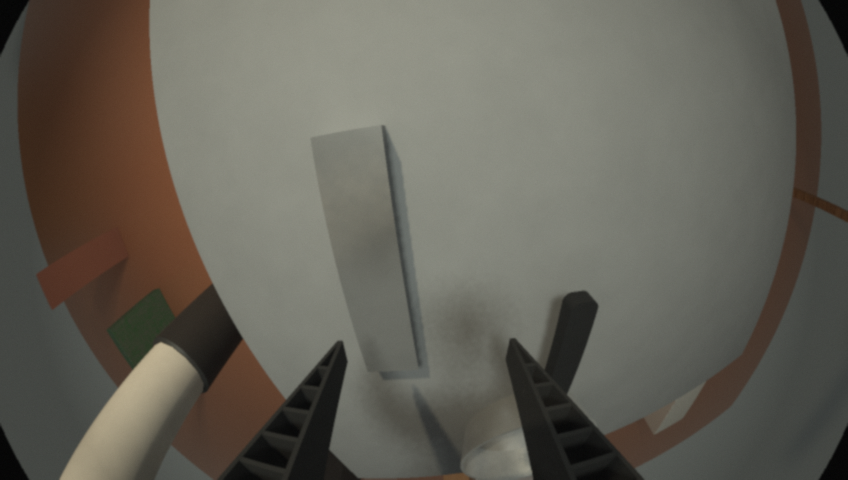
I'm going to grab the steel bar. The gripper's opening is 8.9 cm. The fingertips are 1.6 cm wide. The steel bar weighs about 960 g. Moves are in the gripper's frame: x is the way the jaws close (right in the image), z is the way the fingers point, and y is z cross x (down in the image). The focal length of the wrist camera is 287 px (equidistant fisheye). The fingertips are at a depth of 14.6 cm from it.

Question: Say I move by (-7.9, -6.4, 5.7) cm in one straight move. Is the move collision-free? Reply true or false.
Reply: false

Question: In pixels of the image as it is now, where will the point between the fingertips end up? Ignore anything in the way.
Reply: (302, 210)

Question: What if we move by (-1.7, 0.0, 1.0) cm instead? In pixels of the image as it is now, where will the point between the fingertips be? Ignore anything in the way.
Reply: (395, 341)

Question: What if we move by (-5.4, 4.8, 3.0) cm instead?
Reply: (352, 369)

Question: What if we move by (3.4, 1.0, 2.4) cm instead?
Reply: (480, 336)

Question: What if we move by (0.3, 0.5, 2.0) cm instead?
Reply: (431, 336)

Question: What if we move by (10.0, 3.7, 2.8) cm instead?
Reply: (561, 352)

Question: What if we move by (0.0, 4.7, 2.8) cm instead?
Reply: (426, 372)

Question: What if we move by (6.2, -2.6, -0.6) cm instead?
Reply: (550, 315)
